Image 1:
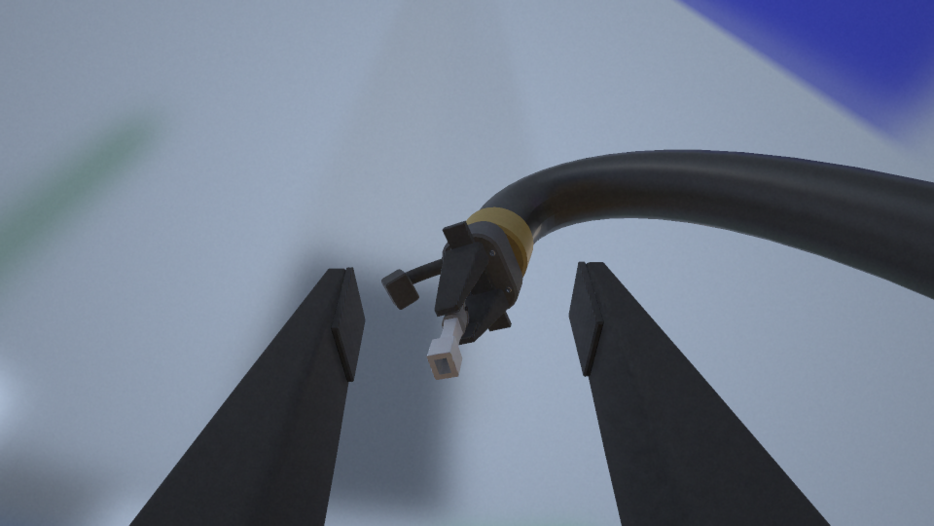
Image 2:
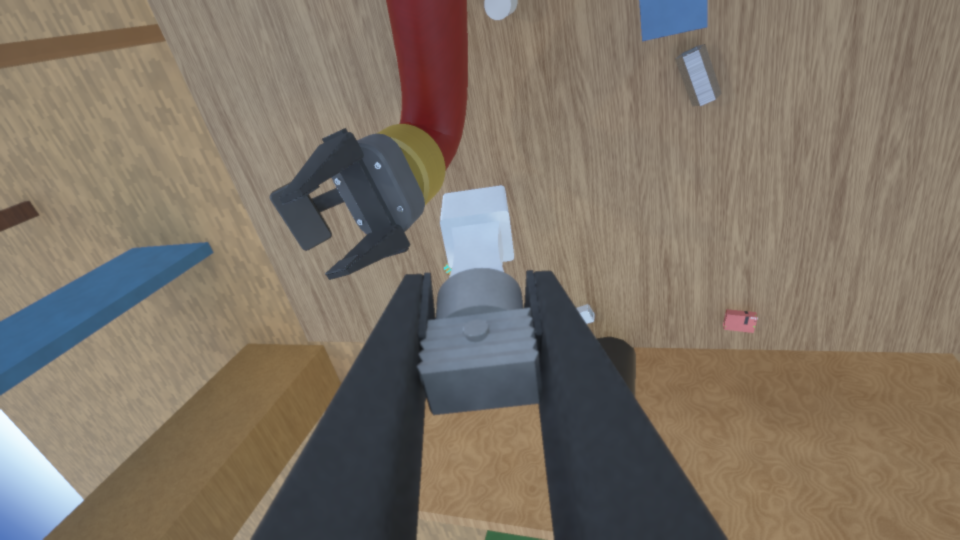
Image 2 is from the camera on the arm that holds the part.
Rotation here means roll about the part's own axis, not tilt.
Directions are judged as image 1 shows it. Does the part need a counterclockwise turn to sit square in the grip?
Yes

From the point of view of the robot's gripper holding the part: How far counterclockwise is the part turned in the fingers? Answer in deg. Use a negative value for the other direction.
+7

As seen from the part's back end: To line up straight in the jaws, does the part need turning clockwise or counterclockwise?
Clockwise
